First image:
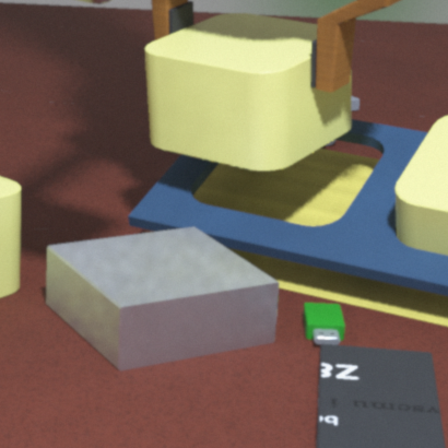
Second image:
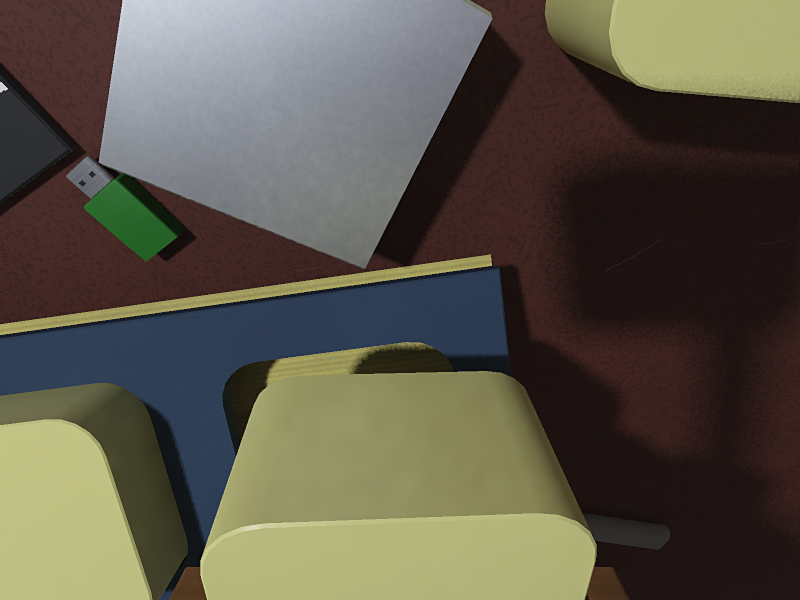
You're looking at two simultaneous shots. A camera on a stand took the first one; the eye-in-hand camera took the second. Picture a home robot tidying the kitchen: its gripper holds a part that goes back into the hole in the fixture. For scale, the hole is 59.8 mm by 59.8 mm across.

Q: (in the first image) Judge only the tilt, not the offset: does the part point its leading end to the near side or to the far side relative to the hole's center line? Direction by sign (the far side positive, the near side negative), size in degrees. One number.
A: -12
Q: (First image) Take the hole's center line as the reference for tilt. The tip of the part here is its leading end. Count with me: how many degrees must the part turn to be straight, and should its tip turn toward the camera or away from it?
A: 12 degrees, away from the camera.
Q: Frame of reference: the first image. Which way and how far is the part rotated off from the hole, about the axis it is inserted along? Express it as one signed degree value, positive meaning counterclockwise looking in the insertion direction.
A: -9°
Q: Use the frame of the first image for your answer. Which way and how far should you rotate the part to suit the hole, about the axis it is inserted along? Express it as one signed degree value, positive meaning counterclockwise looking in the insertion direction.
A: +9°
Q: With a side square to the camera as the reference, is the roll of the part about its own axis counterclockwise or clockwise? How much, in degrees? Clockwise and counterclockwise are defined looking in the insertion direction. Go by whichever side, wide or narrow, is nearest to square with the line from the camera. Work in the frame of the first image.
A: Clockwise, 35°
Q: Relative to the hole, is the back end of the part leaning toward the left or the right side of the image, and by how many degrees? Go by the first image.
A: Toward the right side, 3 degrees
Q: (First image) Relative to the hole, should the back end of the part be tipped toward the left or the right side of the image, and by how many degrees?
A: Toward the left side, 3 degrees
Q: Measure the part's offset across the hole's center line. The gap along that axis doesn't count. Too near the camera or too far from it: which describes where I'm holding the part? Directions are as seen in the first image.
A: Too far from it.
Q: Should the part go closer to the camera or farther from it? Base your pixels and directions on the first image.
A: Closer
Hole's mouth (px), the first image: (288, 169)
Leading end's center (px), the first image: (252, 134)
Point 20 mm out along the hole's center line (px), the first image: (285, 123)
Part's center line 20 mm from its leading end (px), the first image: (250, 82)
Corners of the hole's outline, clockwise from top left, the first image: (250, 114), (392, 140), (332, 231), (180, 199)
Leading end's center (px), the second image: (393, 478)
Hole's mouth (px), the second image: (350, 459)
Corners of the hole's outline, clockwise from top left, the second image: (212, 367), (450, 336), (477, 543), (264, 565)
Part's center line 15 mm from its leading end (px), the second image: (396, 535)
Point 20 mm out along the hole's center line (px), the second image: (339, 509)
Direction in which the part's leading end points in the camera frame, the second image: [-0.05, -0.44, 0.90]
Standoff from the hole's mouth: 14.8 mm
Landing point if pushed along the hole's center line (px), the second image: (395, 443)
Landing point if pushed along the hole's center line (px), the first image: (255, 167)
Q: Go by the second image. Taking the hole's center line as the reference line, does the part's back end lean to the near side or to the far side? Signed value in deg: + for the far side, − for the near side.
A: 11
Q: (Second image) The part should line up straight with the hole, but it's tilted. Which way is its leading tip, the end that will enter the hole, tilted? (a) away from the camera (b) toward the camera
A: b
